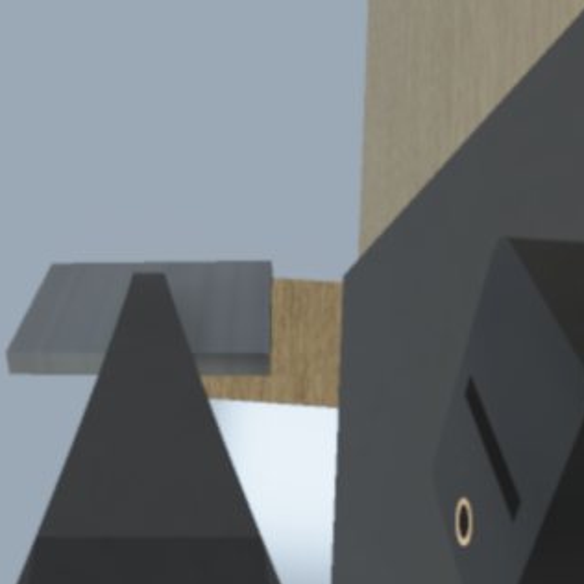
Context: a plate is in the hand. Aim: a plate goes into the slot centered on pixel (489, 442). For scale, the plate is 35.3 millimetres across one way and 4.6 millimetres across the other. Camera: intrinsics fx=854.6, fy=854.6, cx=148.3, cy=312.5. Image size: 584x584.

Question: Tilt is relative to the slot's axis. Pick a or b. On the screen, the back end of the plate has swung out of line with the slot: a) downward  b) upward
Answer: a

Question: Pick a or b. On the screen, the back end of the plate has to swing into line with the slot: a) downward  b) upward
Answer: b

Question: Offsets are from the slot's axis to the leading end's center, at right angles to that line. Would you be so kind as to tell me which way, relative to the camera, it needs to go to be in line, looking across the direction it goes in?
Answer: Away from the camera

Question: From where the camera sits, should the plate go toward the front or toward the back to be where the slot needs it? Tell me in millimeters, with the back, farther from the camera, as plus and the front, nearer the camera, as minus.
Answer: +5 mm

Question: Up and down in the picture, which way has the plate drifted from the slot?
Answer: Up

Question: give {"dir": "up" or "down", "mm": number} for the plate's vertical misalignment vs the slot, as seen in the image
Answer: {"dir": "up", "mm": 21}

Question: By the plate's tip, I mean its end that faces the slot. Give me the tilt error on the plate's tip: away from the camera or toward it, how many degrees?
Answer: Toward the camera, 6°
